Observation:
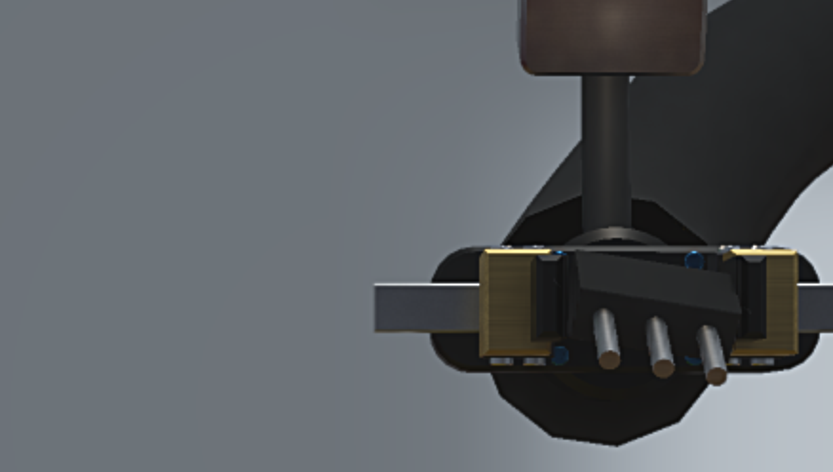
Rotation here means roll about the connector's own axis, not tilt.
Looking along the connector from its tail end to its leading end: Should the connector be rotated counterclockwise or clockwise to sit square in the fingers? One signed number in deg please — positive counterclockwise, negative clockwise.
-10

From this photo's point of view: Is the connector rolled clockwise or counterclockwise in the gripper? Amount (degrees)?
clockwise, 10°
